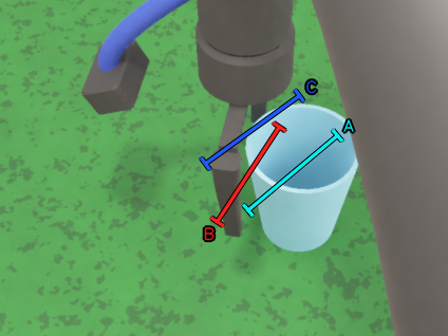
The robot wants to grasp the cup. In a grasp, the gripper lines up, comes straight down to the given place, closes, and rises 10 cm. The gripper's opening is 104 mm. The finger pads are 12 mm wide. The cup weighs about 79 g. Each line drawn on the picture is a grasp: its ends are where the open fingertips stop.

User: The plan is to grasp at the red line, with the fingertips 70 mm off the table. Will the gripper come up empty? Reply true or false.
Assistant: true
